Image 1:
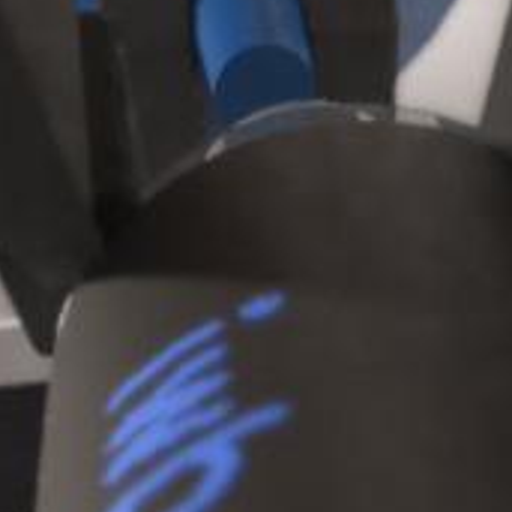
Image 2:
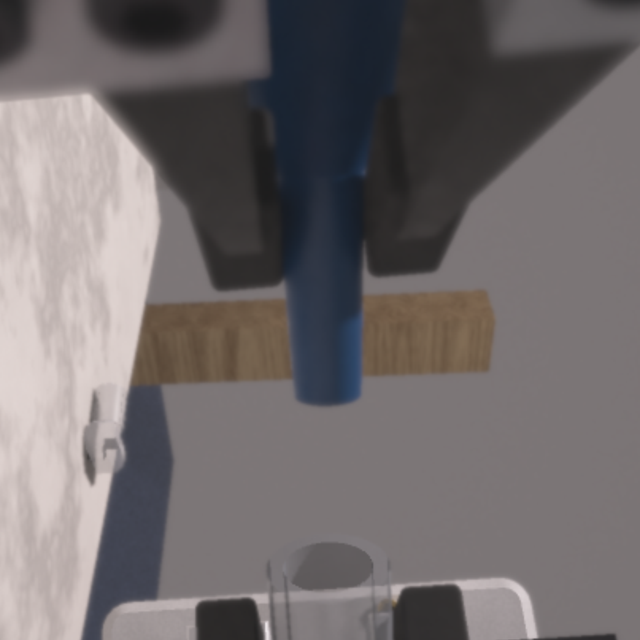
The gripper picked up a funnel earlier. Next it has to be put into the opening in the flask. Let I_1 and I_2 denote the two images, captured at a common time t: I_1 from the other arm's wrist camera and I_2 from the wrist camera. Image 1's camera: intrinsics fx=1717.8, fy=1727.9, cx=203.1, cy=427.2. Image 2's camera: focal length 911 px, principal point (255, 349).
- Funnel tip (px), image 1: (264, 93)
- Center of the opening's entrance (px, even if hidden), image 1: (304, 212)
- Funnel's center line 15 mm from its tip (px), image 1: (250, 34)
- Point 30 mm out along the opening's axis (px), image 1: (275, 83)
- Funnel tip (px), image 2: (327, 394)
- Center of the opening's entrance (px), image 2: (328, 566)
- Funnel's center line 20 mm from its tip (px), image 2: (321, 236)
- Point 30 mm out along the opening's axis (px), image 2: (316, 355)
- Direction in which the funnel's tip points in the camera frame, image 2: [0.06, 0.96, 0.29]
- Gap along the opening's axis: 24.2 mm
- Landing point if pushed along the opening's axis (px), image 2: (336, 560)
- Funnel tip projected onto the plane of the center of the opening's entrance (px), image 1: (286, 199)
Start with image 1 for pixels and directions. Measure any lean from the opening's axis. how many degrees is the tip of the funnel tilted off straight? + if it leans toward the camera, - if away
-3°
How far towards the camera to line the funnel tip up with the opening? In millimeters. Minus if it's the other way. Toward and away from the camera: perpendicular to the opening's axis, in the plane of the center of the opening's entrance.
-1.3
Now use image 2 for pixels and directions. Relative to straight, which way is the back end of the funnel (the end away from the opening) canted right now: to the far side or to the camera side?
Far side
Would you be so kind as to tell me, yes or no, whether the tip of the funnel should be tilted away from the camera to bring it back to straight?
Yes
